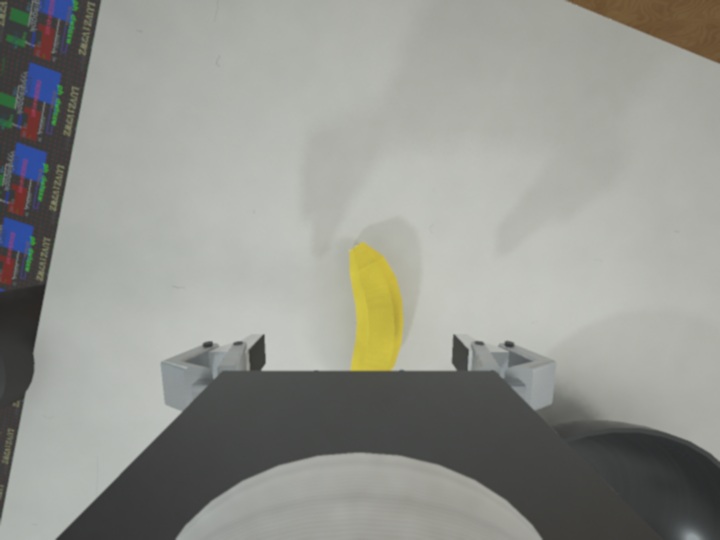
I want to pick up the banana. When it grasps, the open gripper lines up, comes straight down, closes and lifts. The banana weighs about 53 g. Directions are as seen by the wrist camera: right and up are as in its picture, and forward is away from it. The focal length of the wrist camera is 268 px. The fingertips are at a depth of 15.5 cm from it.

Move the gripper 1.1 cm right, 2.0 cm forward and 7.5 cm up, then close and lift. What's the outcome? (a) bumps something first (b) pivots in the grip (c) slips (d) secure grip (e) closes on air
e
